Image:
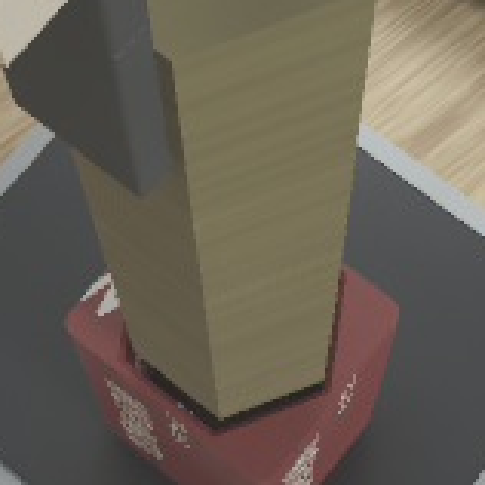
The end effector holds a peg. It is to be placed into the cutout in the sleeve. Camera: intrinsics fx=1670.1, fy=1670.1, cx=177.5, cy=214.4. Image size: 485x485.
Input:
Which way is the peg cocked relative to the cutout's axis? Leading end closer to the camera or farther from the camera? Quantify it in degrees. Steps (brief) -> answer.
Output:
Leading end at (237, 312)
50 mm back along its center line: (230, 209)
If it were straight, that would be at (230, 208)
The difference has a component of 0.8 px closer to the camera
At about 7.31 px/mm, that's 0.8 / 7.31 = 0.1 mm
Its tail end leans asin(0.1 / 50) = 0° that way
So: 0 degrees

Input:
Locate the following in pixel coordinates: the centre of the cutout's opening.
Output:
(231, 317)

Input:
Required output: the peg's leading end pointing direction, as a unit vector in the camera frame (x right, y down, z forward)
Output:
[0.05, 0.32, 0.95]

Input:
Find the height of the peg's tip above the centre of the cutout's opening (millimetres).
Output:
2.6 mm

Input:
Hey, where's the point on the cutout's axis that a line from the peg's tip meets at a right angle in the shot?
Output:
(231, 313)

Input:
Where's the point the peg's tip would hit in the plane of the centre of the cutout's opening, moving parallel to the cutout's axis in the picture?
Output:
(237, 316)
